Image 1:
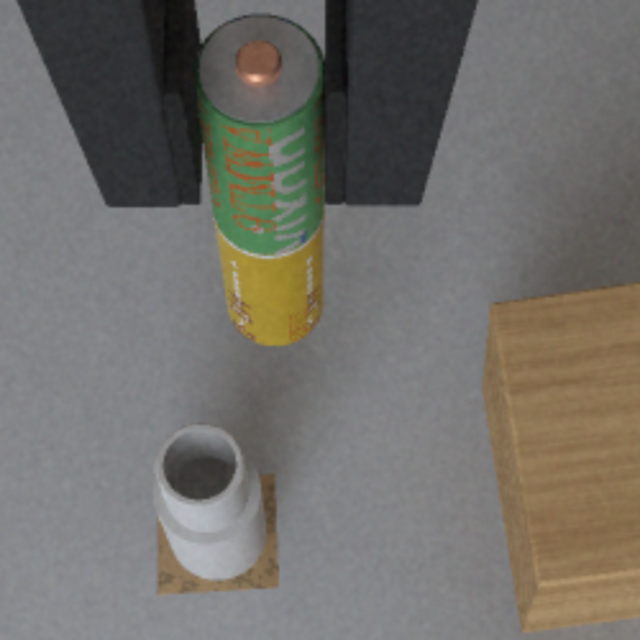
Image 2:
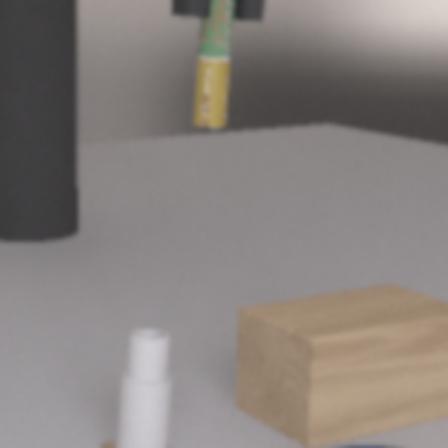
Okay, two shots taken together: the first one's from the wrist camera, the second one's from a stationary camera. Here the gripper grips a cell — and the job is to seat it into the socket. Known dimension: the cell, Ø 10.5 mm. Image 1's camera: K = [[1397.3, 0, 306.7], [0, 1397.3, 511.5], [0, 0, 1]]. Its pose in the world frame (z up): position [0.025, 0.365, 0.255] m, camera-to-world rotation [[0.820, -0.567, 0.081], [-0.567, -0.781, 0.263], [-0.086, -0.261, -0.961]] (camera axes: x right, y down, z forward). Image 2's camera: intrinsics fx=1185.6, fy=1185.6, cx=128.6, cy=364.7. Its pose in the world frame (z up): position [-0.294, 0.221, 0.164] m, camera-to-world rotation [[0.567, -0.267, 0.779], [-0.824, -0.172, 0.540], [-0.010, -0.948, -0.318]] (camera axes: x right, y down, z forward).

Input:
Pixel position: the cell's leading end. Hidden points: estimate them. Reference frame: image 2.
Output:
(208,125)
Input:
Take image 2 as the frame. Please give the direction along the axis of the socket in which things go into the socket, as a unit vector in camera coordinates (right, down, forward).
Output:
[-0.06, 0.96, 0.29]
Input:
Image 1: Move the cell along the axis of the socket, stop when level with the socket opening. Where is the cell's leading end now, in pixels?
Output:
(288,489)
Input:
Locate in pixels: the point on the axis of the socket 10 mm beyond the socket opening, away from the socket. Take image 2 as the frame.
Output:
(151,306)
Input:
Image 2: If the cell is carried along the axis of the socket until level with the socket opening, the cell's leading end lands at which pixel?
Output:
(191,335)
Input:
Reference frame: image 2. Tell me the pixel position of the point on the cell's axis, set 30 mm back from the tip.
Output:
(215,31)
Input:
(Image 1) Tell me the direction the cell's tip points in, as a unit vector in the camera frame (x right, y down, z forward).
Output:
[0.01, 0.28, 0.96]
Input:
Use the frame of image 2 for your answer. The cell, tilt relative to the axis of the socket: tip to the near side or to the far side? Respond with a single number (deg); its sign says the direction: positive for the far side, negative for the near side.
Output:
-1
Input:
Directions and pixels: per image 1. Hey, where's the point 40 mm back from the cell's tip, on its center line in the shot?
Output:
(261,96)
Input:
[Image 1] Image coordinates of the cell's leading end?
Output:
(275,302)
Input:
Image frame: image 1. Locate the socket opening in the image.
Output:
(199,464)
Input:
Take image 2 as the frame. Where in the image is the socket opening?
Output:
(149,334)
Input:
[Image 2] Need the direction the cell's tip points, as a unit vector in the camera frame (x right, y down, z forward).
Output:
[-0.06, 0.96, 0.28]
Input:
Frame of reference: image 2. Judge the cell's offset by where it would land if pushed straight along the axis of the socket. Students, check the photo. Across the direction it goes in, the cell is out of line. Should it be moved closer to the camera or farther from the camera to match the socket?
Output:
Closer
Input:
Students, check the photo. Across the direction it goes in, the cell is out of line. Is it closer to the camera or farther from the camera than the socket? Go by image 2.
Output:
Farther
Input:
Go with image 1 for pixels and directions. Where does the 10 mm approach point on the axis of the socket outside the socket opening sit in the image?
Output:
(194,445)
